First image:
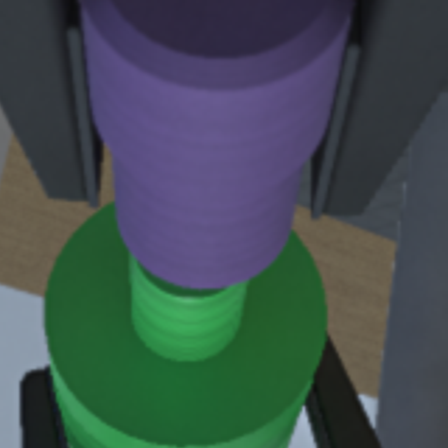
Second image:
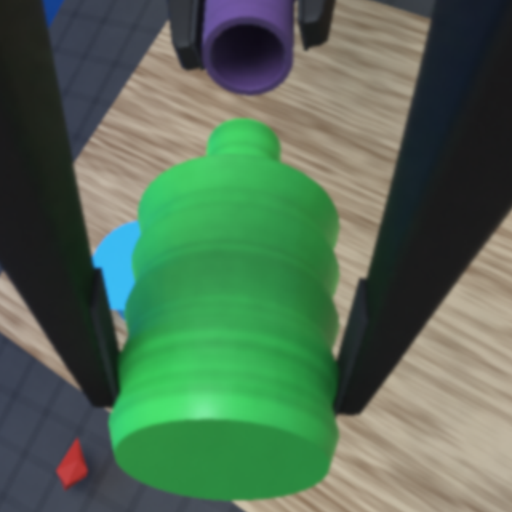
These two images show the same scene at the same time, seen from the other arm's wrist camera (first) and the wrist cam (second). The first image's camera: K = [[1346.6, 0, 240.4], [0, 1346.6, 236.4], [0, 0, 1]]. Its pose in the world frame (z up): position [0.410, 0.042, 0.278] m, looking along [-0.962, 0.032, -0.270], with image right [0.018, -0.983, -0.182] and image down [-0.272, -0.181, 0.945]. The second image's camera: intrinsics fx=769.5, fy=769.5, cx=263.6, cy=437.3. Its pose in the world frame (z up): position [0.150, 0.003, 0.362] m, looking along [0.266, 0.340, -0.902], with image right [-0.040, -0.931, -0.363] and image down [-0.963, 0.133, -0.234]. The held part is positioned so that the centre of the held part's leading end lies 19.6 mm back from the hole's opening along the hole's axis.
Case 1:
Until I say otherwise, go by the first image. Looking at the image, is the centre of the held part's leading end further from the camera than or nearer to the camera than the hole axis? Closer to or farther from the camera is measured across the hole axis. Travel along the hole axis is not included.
further
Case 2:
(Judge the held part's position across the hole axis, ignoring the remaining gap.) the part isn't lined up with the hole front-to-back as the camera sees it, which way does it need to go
forward, toward the camera
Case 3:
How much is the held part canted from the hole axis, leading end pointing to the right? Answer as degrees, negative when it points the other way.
1
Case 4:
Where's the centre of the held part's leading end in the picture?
[192, 244]
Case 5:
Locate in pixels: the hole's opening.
[205, 207]
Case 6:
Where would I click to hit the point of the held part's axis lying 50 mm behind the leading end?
[180, 378]
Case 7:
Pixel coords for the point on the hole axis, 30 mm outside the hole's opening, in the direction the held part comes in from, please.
[199, 311]
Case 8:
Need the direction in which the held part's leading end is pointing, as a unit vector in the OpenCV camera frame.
[0.07, -0.42, -0.90]
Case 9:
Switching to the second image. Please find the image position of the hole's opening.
[247, 58]
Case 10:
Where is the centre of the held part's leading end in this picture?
[244, 145]
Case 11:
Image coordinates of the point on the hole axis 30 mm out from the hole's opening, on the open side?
[243, 167]
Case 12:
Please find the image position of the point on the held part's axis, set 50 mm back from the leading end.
[229, 357]
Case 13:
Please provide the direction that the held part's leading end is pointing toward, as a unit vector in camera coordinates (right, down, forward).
[0.04, -0.91, 0.41]
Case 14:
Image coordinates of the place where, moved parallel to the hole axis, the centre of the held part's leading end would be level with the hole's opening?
[247, 77]
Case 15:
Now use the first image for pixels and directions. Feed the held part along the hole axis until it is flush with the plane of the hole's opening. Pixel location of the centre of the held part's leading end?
[194, 169]
